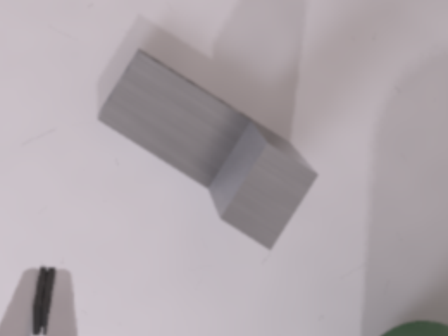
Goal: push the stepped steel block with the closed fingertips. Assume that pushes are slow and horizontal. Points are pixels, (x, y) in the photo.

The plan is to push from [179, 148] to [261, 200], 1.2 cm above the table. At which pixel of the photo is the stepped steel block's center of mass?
[224, 154]

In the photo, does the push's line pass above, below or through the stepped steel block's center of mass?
Below it

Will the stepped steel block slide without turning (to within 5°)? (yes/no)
no
